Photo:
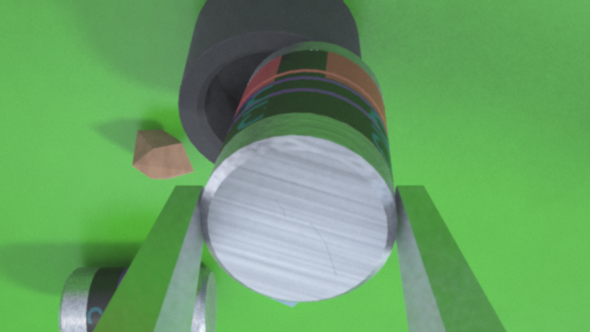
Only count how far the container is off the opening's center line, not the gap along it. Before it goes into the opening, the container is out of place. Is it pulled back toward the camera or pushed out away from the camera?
Pulled back
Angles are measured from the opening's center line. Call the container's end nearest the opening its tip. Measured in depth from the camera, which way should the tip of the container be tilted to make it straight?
Toward the camera
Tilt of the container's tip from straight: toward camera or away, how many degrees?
Away, 15°
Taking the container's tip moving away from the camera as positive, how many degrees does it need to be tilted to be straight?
-15°
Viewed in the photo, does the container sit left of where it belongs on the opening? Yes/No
No
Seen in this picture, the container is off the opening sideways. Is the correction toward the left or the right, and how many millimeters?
Toward the left, 11.9 mm
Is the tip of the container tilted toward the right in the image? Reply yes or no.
yes
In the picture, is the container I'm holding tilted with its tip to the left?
No
